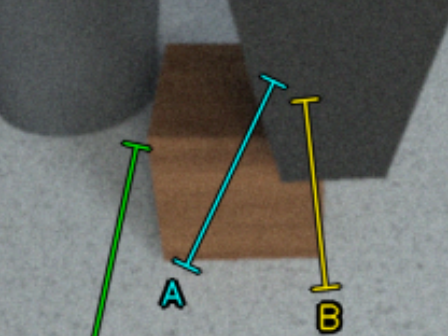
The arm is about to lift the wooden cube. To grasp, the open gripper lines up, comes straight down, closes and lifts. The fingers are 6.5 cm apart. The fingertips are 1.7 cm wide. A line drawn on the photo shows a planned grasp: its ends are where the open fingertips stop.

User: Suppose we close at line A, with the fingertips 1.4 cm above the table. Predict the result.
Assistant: It's held firmly, and lifts cleanly.
